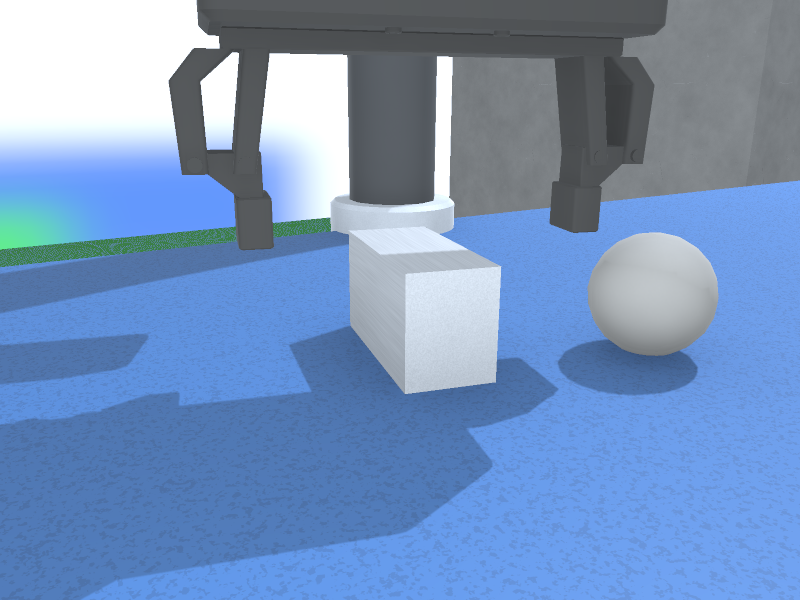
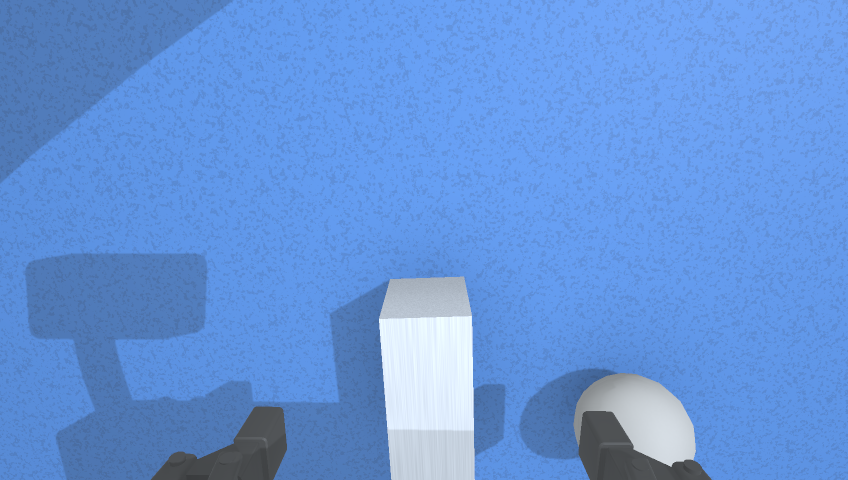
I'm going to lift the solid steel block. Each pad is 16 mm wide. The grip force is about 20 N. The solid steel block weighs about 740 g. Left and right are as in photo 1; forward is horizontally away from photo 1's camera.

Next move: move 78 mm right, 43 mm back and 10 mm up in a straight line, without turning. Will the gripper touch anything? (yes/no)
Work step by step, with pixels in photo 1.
Path of the gripper's tip: [423, 235] to [697, 232]
Height above the table: 45 mm to 55 mm
Nothing is in the way.
Answer: no
